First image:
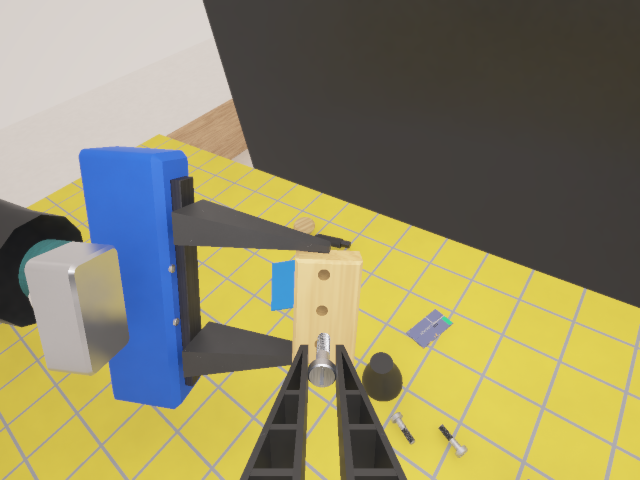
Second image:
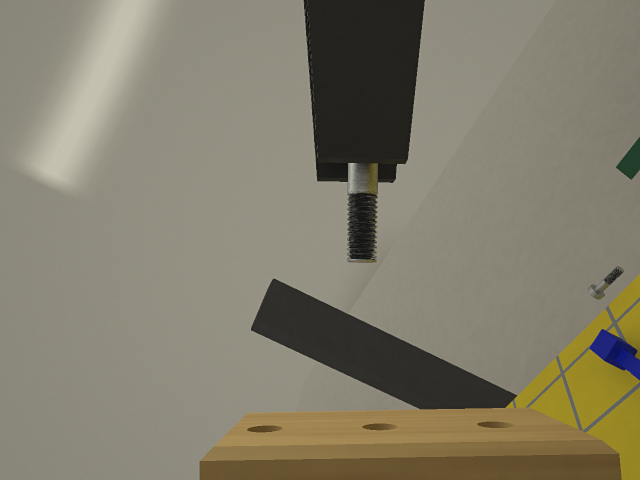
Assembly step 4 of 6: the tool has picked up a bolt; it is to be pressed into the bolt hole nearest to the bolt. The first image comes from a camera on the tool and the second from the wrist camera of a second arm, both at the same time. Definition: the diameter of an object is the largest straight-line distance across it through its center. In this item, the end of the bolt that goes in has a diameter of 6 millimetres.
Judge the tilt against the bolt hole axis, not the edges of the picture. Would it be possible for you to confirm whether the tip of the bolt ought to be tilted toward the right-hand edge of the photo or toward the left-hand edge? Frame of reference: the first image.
It ought to be tilted toward the left-hand edge.
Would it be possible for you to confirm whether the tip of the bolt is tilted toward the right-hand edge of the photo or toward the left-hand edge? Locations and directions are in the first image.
It is tilted toward the right-hand edge.
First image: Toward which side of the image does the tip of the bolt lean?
Right
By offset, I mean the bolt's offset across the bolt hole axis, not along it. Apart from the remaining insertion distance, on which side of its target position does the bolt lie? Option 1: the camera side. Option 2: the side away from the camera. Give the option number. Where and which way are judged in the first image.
1
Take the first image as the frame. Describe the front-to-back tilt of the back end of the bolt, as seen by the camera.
Leaning away from the camera
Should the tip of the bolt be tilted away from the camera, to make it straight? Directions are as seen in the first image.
Yes
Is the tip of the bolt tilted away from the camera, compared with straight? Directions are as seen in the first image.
No
